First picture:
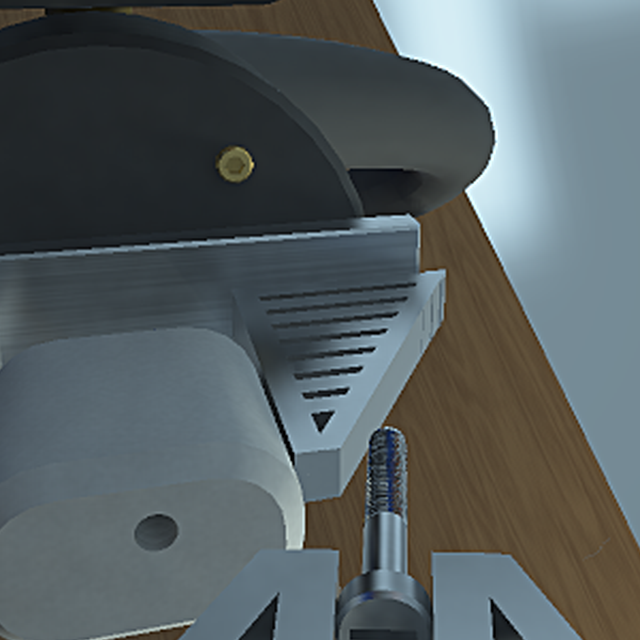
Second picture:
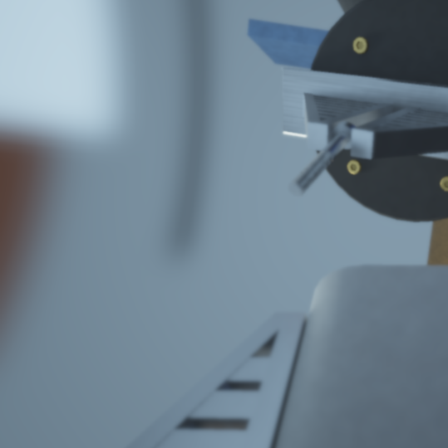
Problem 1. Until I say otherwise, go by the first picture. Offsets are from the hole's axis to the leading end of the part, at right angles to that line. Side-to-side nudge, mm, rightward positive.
-20 mm

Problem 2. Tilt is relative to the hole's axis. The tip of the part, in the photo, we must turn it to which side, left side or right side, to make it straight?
left

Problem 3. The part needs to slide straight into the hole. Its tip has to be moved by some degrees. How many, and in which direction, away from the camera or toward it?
5 degrees, toward the camera.

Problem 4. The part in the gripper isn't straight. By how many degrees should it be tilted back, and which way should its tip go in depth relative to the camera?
5°, tip toward the camera

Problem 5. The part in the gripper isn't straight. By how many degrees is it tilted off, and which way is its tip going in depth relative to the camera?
5°, tip away from the camera

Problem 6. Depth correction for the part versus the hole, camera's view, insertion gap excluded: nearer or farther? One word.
farther

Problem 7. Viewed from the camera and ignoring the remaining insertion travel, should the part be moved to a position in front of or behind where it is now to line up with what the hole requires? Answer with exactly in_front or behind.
behind
